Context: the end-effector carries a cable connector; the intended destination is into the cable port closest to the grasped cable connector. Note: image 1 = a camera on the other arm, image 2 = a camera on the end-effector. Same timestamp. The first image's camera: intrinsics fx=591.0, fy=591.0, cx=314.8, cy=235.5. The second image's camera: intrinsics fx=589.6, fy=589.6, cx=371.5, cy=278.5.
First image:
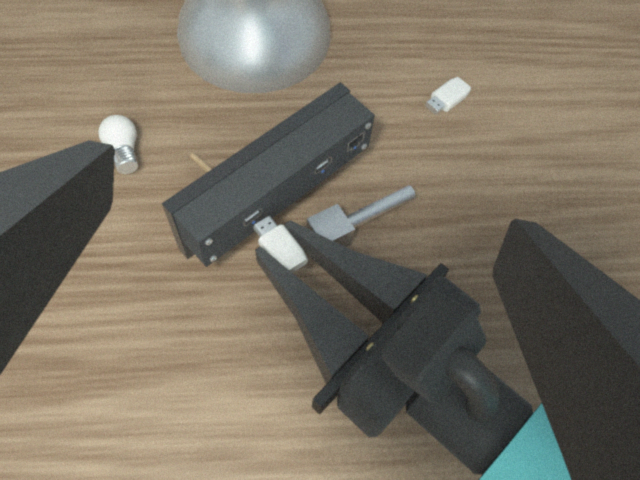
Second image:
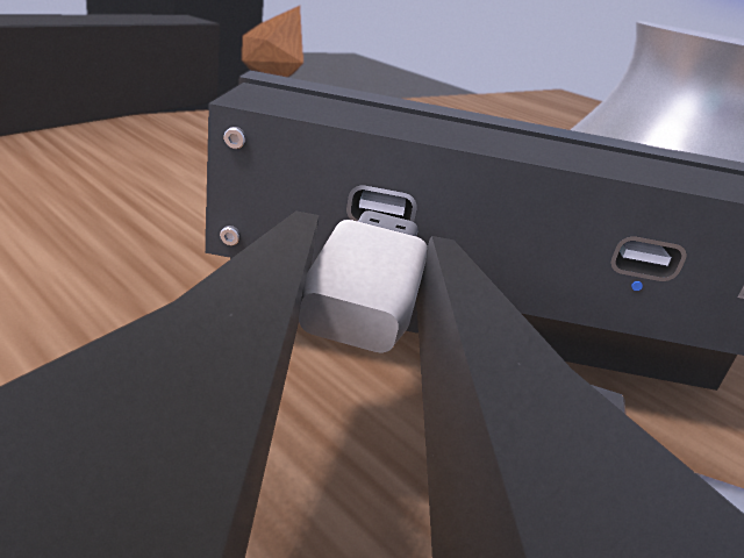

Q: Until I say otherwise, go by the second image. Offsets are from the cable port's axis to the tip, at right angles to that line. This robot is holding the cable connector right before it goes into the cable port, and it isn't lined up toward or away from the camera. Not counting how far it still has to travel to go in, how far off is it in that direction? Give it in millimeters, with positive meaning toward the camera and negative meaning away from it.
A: -1.8 mm

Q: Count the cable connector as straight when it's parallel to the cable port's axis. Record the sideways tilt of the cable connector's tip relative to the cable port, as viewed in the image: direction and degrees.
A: Right, 5°

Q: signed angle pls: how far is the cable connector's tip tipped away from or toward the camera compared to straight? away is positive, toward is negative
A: -2°

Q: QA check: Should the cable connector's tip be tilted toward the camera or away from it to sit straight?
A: The tip should be tilted 2° away from the camera.

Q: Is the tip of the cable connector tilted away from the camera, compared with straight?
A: No

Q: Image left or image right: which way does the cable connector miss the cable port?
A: Image right

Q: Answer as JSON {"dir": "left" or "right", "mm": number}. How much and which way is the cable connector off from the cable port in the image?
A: {"dir": "right", "mm": 2.2}

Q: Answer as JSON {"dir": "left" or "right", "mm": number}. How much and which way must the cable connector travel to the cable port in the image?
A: {"dir": "left", "mm": 2.2}
